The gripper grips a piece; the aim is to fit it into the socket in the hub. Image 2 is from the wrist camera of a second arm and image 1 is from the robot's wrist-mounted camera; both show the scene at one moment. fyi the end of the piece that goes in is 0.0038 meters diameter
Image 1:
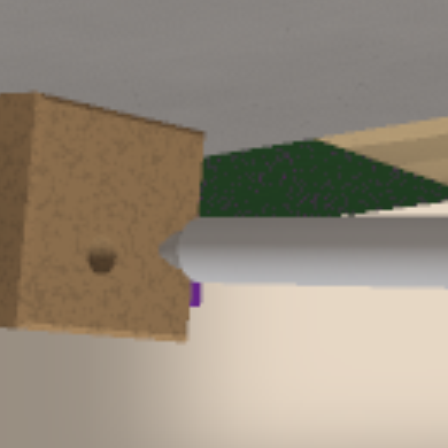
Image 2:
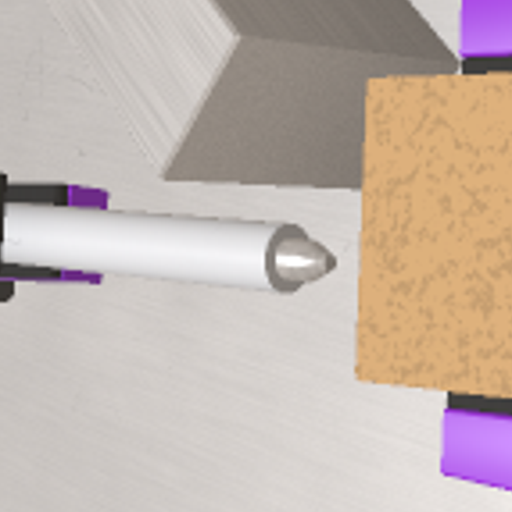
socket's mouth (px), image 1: (102, 255)
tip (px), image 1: (164, 250)
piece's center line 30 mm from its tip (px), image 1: (411, 251)
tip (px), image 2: (330, 262)
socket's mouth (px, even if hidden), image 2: (416, 258)
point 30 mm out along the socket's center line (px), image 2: (161, 245)
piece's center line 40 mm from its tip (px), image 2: (36, 235)
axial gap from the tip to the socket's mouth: 9.8 mm
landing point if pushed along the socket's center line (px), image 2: (420, 267)
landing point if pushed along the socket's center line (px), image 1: (97, 247)
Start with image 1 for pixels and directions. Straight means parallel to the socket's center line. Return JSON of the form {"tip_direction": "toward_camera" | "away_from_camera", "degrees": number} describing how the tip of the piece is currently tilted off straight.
{"tip_direction": "toward_camera", "degrees": 1.8}
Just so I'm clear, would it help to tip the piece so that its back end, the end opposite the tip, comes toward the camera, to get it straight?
Yes
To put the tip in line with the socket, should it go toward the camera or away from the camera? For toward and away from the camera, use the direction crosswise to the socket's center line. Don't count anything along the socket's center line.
away
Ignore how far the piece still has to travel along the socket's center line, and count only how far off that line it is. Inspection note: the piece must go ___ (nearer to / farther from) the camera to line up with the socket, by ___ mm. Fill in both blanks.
Farther from, 0.7 mm
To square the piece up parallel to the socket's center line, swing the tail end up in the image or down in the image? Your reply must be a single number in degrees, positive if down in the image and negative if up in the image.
1.1
